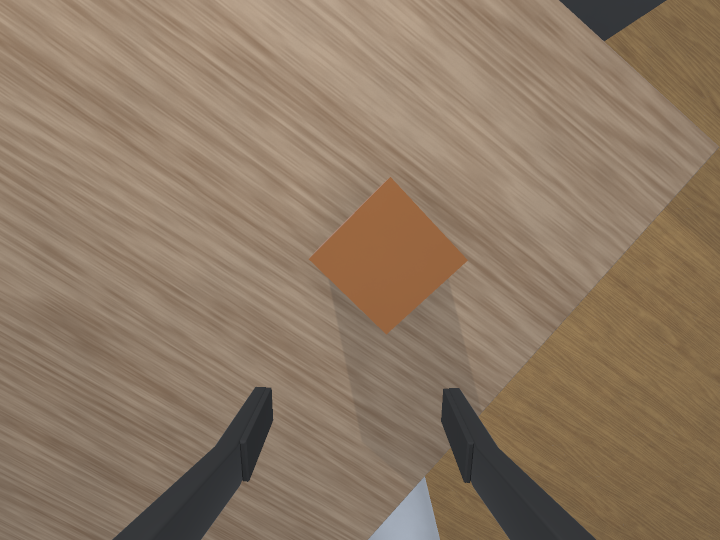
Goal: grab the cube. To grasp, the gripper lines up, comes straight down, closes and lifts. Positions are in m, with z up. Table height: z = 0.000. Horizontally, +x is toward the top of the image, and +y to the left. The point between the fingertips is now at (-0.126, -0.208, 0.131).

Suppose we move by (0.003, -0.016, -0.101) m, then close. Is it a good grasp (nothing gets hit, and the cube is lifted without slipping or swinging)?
No

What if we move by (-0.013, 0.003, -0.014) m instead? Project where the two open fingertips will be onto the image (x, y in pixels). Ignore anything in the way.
(275, 411) and (423, 412)

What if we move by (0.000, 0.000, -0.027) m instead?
(288, 366) and (426, 367)

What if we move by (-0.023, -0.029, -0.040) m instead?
(353, 396) and (476, 397)

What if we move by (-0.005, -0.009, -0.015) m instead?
(305, 391) and (454, 392)

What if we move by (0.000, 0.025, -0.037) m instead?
(241, 356) and (370, 357)

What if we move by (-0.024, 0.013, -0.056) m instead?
(278, 381) and (390, 381)

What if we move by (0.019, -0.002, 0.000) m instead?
(274, 355) and (449, 357)

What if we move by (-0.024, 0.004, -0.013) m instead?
(274, 435) and (422, 436)
